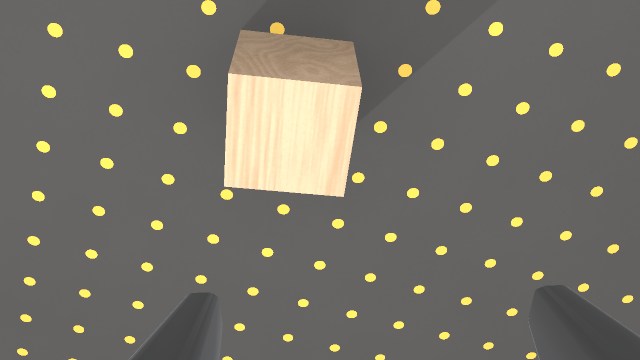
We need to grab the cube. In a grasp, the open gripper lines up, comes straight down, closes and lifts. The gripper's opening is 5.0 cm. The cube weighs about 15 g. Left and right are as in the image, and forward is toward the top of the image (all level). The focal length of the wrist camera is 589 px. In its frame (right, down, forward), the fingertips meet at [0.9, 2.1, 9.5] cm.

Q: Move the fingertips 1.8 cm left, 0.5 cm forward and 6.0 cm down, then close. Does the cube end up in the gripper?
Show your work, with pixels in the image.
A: Open fingertips: [175, 117] and [382, 114]
Their height above the table: 2.0 cm
Way in: clear.
The fingers overlap it by 0.9 cm from their tips.
Width at the pads: 3.0 cm
Once gripped, the pads press on it about 5° from head-on.
Weight: about 15 g
Center of mass: [291, 111], 0.2 cm horizontally from the middle of where it's gripped
The pads can hold that.
Answer: Yes

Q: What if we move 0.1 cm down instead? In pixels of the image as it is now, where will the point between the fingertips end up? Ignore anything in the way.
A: [375, 302]

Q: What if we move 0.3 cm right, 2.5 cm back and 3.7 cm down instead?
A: [366, 272]

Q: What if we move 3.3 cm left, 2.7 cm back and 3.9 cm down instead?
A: [216, 272]

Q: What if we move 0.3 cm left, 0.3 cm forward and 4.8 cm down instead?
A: [344, 147]
